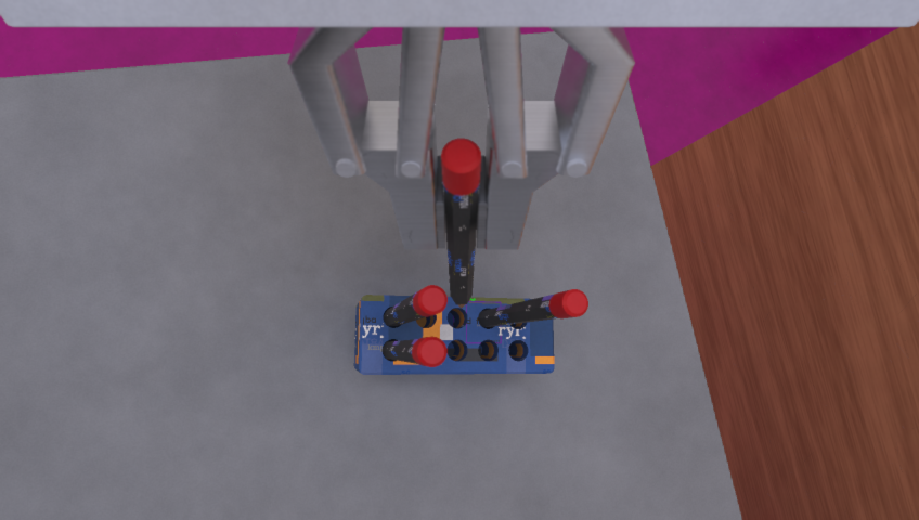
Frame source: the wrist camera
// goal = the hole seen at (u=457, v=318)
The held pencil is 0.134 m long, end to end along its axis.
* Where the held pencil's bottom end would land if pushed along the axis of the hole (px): (448, 310)
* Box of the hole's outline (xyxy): [447, 307, 467, 328]
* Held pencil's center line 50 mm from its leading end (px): (461, 271)
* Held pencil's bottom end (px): (461, 307)
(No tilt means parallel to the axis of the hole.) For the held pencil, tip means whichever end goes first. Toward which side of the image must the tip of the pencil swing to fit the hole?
Left
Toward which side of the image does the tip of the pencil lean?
Right
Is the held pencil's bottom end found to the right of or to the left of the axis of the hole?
Left
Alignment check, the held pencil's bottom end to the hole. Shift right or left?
Right
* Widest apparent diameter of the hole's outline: 21 px
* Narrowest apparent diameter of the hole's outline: 20 px
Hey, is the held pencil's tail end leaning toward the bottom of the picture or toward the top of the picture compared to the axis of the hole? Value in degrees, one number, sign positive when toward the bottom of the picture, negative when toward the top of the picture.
-11
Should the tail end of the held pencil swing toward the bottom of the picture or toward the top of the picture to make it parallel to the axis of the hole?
Down
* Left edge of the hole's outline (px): (447, 318)
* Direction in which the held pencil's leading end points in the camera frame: [0.00, 0.35, 0.94]
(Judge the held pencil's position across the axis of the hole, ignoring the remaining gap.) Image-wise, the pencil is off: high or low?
High
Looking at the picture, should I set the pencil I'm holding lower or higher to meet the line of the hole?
lower
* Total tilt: 17°
